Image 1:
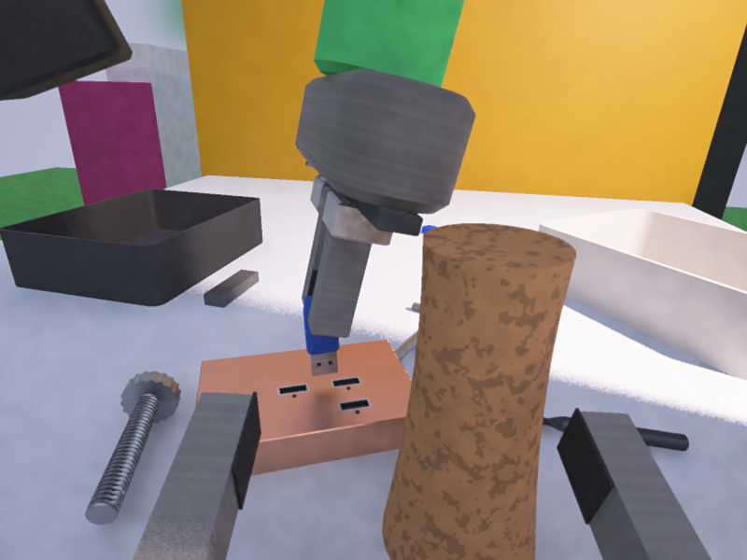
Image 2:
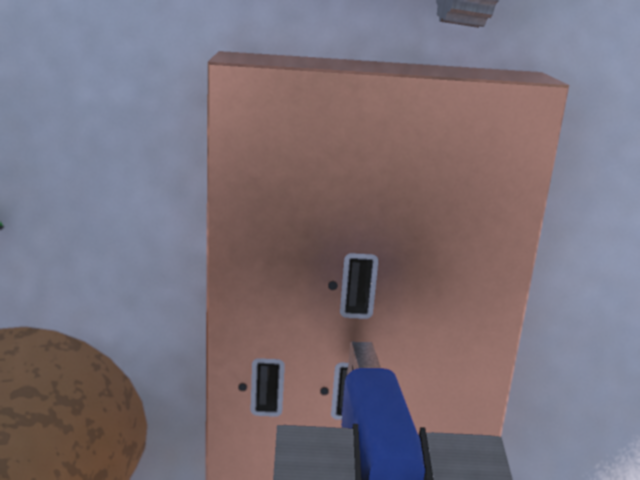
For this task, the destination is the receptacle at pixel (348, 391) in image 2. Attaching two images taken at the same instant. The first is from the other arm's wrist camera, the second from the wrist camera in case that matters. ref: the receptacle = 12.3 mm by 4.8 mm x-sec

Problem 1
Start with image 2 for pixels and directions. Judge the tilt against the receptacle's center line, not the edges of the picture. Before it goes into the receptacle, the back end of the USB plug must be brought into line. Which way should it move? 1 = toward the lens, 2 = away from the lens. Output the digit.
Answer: 2

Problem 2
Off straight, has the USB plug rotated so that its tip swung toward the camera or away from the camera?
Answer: Away from the camera

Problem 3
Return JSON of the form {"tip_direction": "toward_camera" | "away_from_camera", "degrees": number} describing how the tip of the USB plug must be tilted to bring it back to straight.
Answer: {"tip_direction": "toward_camera", "degrees": 1.7}

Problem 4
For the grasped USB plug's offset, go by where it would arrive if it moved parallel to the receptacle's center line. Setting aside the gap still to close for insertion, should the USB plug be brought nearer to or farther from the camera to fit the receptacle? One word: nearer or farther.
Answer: farther

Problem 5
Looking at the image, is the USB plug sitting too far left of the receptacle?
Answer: No

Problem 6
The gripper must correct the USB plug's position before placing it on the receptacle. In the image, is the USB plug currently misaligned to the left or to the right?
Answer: To the right

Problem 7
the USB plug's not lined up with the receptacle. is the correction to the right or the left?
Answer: to the left

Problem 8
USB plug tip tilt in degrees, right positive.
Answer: -4.9

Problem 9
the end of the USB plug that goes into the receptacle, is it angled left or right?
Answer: left
